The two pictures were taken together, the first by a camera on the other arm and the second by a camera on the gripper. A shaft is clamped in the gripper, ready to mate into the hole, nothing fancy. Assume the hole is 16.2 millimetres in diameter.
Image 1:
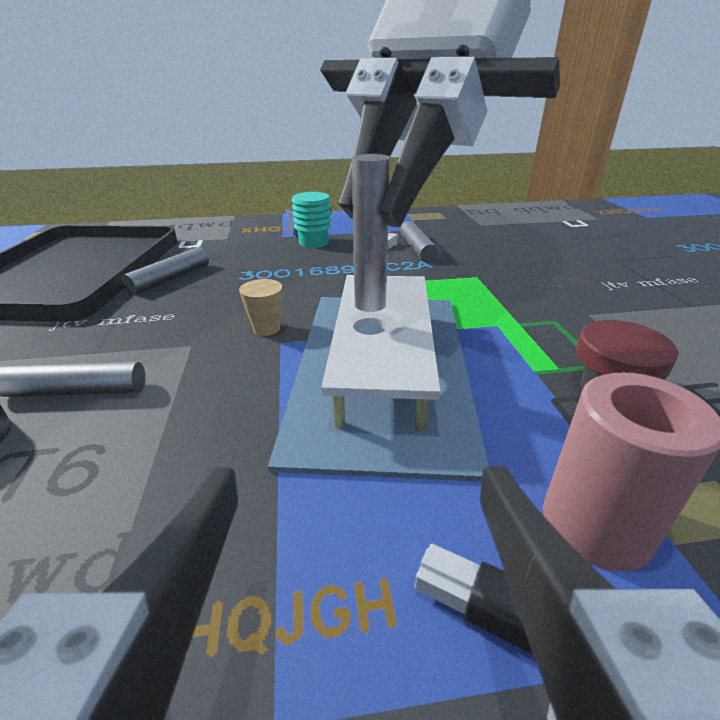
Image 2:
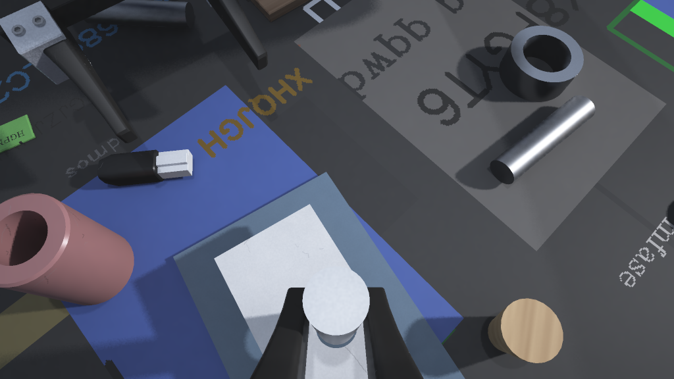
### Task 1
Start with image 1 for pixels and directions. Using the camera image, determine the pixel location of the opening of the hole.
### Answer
(370, 326)

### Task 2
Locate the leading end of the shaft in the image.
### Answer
(370, 304)

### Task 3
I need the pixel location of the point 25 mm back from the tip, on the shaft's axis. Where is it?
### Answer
(370, 251)

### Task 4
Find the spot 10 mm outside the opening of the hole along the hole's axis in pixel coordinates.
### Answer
(370, 307)

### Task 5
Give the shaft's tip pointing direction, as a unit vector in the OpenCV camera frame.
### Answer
[0.01, 0.83, 0.56]

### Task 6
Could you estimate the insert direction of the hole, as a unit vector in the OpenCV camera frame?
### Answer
[0.01, 0.83, 0.56]

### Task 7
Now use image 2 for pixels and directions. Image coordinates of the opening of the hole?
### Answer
(336, 325)

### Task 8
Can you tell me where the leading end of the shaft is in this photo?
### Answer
(336, 323)

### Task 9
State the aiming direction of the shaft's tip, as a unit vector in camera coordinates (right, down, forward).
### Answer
[0.00, 0.39, 0.92]

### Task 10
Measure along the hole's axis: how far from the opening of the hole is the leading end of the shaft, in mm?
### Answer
11 mm

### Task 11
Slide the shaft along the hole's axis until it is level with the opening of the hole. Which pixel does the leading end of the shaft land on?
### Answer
(336, 325)

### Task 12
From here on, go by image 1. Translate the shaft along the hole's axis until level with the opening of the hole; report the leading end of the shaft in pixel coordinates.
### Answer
(370, 326)
